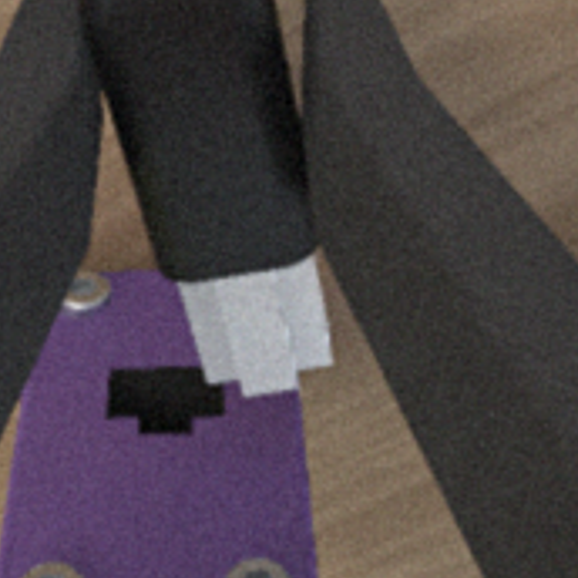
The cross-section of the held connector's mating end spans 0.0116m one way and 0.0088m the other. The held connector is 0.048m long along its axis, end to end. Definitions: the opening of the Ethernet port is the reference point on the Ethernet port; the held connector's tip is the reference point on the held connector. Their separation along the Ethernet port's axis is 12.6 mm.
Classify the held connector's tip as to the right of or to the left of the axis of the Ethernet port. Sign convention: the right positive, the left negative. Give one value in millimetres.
10
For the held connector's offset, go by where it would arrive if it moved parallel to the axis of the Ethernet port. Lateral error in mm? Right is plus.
10 mm
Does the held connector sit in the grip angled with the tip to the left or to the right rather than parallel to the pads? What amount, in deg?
11 degrees right
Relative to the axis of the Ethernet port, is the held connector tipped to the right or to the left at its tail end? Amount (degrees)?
11 degrees left
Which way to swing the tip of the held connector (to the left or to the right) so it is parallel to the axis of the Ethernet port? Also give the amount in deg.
11 degrees left
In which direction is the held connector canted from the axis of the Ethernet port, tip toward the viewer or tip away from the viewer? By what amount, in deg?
1 degree away
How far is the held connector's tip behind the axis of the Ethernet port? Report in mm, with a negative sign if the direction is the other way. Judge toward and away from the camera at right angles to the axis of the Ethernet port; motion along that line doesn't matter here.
-7
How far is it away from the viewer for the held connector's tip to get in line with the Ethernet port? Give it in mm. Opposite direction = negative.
7
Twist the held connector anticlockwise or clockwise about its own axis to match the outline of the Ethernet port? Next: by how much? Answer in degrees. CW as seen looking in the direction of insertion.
0 degrees
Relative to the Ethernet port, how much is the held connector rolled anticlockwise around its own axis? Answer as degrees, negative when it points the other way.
0
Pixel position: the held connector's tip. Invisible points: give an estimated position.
(268, 349)
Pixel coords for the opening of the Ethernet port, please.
(165, 392)
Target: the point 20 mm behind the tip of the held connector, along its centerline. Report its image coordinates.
(227, 186)
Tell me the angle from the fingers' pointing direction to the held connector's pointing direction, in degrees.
89
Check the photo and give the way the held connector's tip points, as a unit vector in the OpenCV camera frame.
[0.20, 0.82, 0.53]
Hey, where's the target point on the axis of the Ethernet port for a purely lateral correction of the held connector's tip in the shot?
(162, 300)
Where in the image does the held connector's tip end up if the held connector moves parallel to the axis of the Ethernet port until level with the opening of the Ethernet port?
(266, 443)
